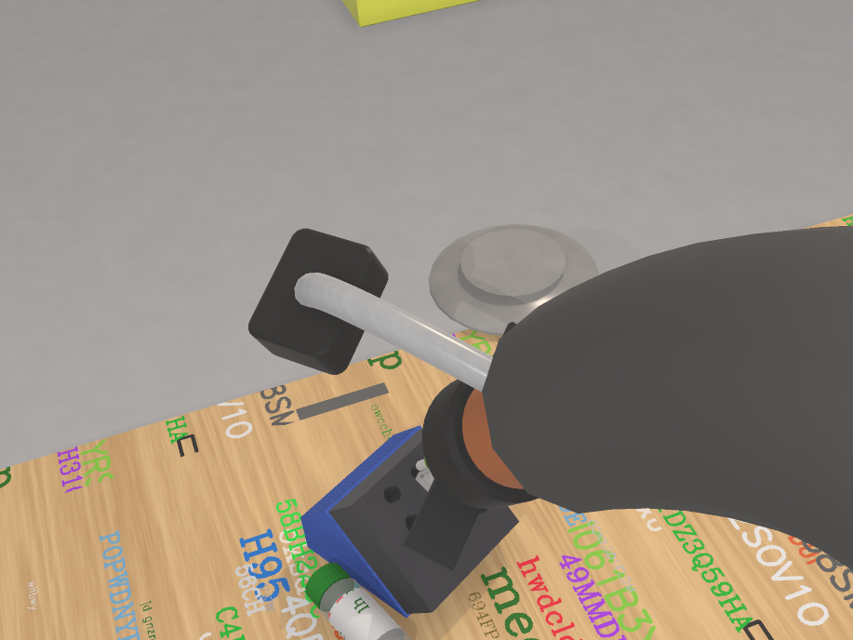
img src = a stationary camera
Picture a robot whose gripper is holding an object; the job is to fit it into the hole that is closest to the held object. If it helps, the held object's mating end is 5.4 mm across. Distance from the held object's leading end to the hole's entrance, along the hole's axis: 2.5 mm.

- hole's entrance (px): (416, 471)
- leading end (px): (420, 465)
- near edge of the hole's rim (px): (411, 473)
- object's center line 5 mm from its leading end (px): (423, 464)
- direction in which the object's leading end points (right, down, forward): [-0.35, 0.22, 0.91]
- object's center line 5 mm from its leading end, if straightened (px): (425, 464)
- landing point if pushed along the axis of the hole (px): (418, 466)
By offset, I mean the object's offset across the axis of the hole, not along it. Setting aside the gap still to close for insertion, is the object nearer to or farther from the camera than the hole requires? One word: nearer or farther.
farther
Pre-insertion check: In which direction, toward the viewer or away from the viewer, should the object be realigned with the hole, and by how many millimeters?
Toward the viewer, 2.0 mm
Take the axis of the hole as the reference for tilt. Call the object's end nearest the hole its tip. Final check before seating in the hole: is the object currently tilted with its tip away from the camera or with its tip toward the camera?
It is tilted with its tip 10° away from the camera.
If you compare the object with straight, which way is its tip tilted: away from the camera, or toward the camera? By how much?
Away from the camera, 10 degrees
